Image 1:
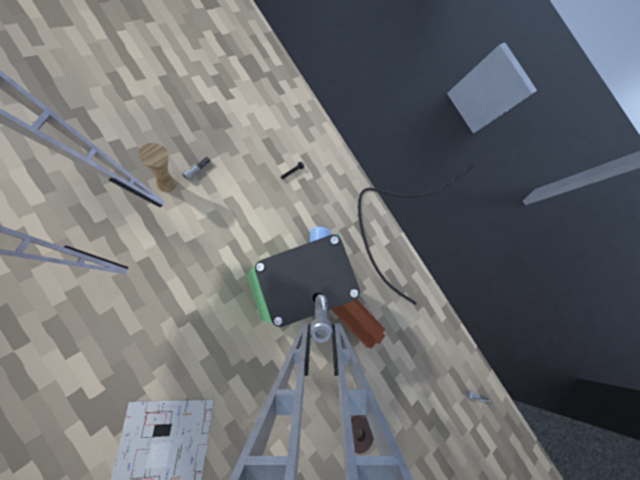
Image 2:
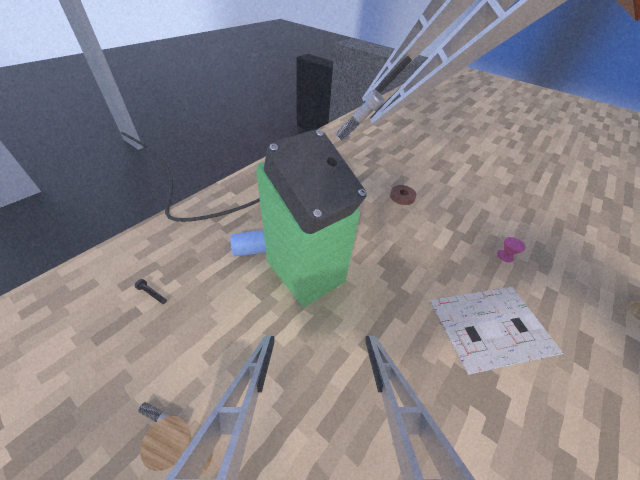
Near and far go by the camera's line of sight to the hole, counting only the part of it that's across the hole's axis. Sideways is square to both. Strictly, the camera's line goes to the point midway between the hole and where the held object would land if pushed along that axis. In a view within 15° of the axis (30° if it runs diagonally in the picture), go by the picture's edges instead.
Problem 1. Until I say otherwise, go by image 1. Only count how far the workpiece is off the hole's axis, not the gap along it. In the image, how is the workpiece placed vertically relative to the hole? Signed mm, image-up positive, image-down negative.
+1.6 mm

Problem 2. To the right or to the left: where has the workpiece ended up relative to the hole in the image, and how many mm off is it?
To the right, 3.4 mm

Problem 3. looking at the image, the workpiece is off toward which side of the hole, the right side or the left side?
the right side

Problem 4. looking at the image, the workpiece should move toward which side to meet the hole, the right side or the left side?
the left side

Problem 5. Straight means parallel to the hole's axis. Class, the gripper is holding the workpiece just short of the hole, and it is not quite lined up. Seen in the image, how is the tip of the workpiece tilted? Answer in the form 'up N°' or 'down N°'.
up 21.3°

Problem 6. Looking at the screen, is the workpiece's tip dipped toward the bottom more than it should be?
No

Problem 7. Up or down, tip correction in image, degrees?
Down 21.3°
